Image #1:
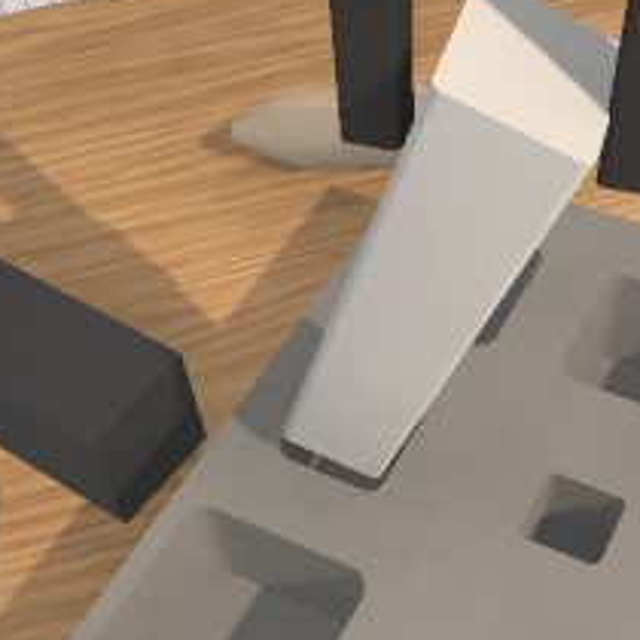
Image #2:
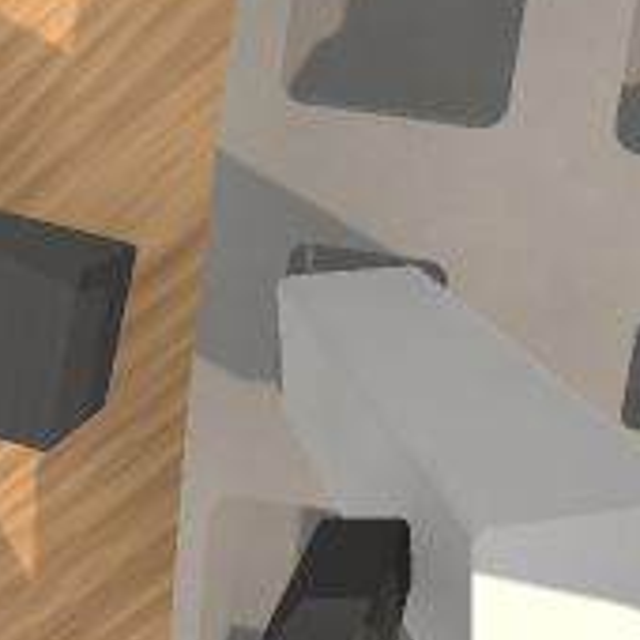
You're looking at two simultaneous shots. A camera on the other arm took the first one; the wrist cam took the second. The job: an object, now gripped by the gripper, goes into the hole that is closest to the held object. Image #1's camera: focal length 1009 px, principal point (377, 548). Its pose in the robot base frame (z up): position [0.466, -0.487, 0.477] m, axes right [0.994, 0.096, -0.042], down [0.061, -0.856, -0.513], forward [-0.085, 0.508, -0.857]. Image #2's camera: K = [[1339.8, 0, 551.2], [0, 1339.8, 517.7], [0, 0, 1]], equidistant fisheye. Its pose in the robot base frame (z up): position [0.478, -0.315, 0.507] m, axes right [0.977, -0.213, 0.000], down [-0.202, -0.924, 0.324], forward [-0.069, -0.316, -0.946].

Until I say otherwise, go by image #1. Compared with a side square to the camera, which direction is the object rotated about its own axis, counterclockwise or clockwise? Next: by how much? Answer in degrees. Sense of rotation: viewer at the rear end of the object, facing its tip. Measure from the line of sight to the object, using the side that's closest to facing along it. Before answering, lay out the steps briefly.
Across its tip, its midline runs from (299, 393) to (395, 437)
Square to the camera, that would run from (301, 390) to (393, 441)
So it's rolled about 5° counterclockwise
Final answer: counterclockwise, 5°
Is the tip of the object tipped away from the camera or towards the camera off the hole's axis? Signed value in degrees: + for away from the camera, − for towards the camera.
13
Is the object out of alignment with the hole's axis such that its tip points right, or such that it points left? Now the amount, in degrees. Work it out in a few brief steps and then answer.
Tip at (348, 415)
50 mm back along its center line: (416, 289)
If it were straight, that would be at (329, 241)
The difference has a component of 80.8 px right
At about 5.57 px/mm, that's 80.8 / 5.57 = 14.5 mm
Its rear end leans asin(14.5 / 50) = 17° that way, so its tip points left
Final answer: left, 17°
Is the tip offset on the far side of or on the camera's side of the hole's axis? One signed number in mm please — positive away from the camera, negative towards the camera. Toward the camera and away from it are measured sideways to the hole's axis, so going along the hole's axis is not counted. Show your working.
Image #1: tip at (348, 415), hole at (351, 431)
Image #2: tip at (352, 342), hole at (359, 330)
Let g be the gap along the axis, d the offset away from image #1's camera, and s the offset to the right in image #1
s ≈ -0.4 mm
In image #1 it looks 3.4 mm out along the axis: 0.61 g + 0.79 d = 3.4
In image #2 it looks 0.3 mm across the axis (right is positive): -0.87 d + 0.48 s = 0.3
Solving: g = 6.3 mm, d = -0.6 mm
Final answer: -0.6
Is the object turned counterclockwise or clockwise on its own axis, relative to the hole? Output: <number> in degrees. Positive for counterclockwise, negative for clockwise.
9
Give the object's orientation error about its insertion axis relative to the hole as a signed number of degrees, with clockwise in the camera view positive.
-9°
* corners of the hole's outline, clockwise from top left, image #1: (328, 372), (428, 409), (376, 495), (273, 453)
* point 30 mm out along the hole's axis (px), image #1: (341, 340)
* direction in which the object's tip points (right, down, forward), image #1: [-0.27, 0.33, 0.90]
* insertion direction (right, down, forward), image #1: [0.04, 0.51, 0.86]
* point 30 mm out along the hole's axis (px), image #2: (329, 370)
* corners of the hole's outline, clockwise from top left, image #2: (290, 240), (450, 264), (426, 419), (272, 395)
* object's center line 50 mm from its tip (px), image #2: (438, 444)
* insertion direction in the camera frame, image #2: [0.00, -0.32, 0.95]
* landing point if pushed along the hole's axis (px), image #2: (358, 334)
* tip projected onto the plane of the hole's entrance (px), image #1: (349, 433)
